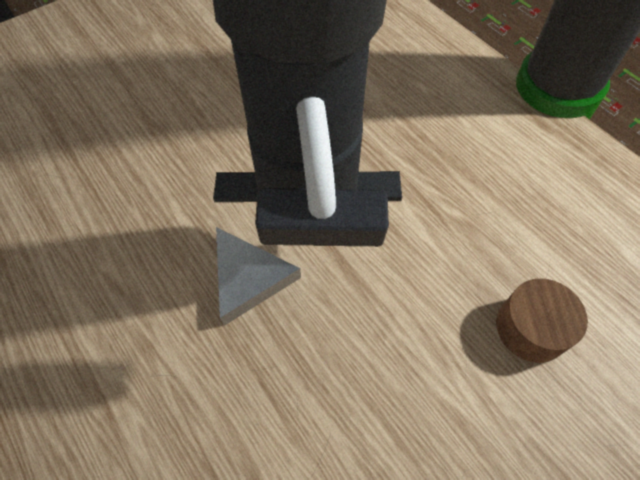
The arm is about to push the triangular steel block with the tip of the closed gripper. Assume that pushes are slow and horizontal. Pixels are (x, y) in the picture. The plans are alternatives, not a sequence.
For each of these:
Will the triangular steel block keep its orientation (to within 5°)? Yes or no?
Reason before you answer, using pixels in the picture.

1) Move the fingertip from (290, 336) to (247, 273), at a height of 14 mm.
Center of mass: (246, 274)
The line of the push goes through the center of mass.
That leaves almost no lever to turn it.
Answer: Yes

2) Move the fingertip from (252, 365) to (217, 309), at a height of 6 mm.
Center of mass: (246, 274)
Looking along the push, its line passes 35 mm left of the center of mass.
Pushing on the left turns it clockwise.
Answer: No

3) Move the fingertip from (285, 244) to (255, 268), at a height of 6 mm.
Center of mass: (246, 274)
Looking along the push, its line passes 1 mm right of the center of mass.
That leaves almost no lever to turn it.
Answer: Yes

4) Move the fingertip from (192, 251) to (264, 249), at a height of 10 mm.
Center of mass: (246, 274)
Looking along the push, its line passes 22 mm left of the center of mass.
Pushing on the left turns it clockwise.
Answer: No

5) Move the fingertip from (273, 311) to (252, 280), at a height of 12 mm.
Center of mass: (246, 274)
The line of the push goes through the center of mass.
That leaves almost no lever to turn it.
Answer: Yes

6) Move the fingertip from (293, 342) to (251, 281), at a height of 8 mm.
Center of mass: (246, 274)
The line of the push goes through the center of mass.
That leaves almost no lever to turn it.
Answer: Yes
